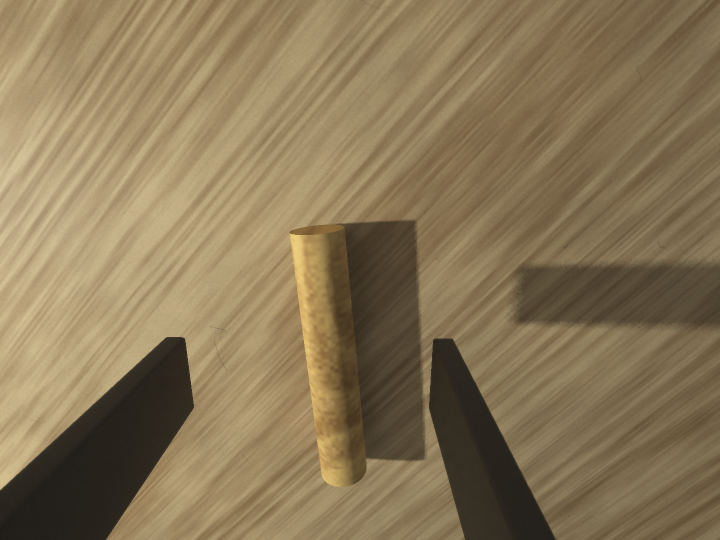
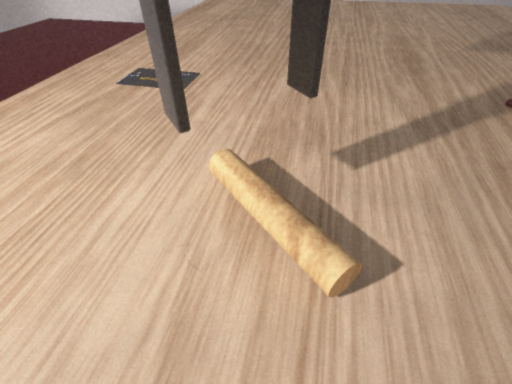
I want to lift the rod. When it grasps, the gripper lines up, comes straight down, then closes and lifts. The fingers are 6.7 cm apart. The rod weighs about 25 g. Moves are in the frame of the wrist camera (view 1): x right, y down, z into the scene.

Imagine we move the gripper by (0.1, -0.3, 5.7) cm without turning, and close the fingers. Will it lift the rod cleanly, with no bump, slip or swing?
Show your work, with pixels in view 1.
Open fingertips: (250, 329) and (407, 330)
Their height above the table: 1.0 cm
Way in: clear.
The fingers overlap it by 1.2 cm from their tips.
Width at the pads: 2.2 cm
Once gripped, the pads press on it about 5° from head-on.
Weight: about 25 g
Center of mass: (331, 360), 1.4 cm horizontally from the middle of where it's gripped
The pads can hold that.
Answer: Yes.

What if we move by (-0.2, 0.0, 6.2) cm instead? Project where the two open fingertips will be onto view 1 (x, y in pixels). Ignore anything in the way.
(247, 335) and (400, 336)

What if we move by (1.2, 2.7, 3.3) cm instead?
(263, 422) and (446, 422)

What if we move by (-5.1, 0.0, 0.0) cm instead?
(11, 372) and (249, 373)

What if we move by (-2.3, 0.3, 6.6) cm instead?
(203, 339) and (352, 340)

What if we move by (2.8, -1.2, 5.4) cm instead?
(314, 309) and (473, 309)

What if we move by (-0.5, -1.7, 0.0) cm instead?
(172, 311) and (410, 312)

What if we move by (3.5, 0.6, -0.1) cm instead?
(315, 394) and (555, 395)
